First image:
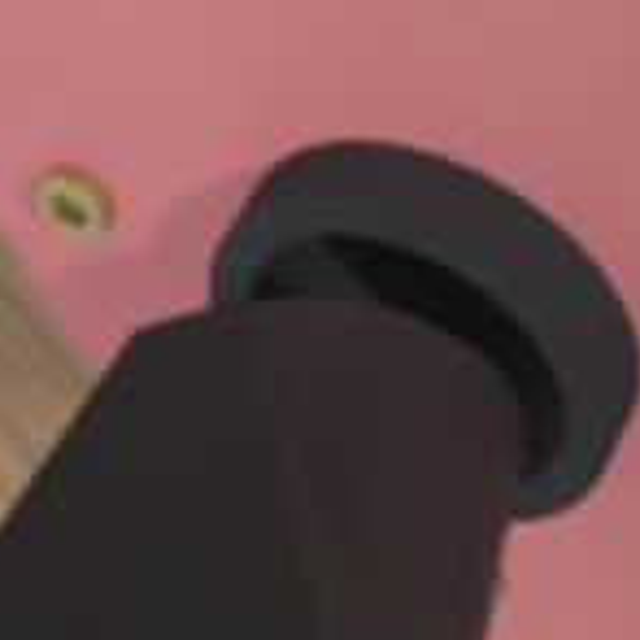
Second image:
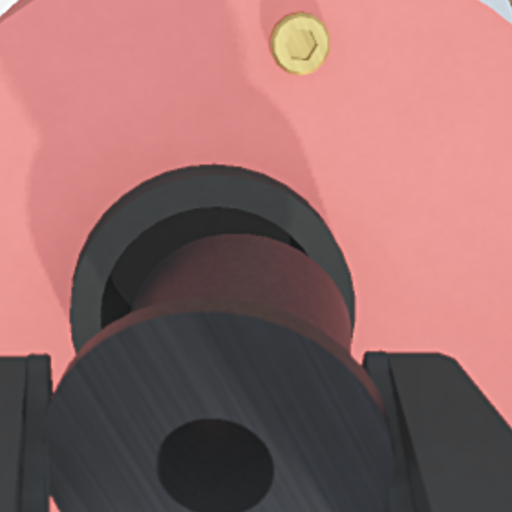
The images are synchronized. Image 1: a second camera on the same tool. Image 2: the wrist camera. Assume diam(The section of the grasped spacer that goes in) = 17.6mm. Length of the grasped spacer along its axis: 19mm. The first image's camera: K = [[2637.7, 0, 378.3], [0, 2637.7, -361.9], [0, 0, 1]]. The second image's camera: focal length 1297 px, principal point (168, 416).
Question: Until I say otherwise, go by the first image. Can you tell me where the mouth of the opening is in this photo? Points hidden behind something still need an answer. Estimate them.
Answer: (404, 365)

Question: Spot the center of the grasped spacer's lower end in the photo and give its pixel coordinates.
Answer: (358, 401)

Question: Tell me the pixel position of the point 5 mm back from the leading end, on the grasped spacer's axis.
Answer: (337, 487)

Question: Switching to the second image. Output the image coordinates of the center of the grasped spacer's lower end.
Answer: (239, 335)

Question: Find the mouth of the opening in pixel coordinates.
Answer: (213, 318)

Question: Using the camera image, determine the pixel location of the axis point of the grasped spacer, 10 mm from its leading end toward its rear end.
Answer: (227, 401)

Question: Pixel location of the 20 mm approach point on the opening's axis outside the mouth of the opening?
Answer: (232, 407)

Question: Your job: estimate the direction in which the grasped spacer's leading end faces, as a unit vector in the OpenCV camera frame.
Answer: [0.14, -0.53, 0.84]

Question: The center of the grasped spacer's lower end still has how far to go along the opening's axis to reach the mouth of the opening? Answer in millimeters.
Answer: 4.4 mm

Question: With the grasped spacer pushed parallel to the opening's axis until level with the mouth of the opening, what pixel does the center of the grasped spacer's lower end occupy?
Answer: (235, 319)

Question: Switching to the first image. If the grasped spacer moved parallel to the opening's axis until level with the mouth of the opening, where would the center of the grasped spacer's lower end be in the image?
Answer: (394, 340)

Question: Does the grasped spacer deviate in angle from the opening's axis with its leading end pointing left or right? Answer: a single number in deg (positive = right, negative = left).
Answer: -14

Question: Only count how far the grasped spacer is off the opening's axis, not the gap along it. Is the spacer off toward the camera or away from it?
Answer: toward

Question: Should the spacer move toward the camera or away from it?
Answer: away

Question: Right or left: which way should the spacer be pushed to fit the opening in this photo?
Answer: It should be pushed to the right.

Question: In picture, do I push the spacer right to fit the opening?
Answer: Yes

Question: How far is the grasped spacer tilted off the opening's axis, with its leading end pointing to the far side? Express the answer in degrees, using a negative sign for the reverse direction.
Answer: -1

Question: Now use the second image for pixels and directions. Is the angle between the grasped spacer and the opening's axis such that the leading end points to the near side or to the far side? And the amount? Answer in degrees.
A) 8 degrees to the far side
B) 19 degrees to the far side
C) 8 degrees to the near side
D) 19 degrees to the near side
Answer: C

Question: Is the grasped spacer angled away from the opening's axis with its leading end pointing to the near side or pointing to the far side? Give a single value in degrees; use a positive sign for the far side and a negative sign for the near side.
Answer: -8
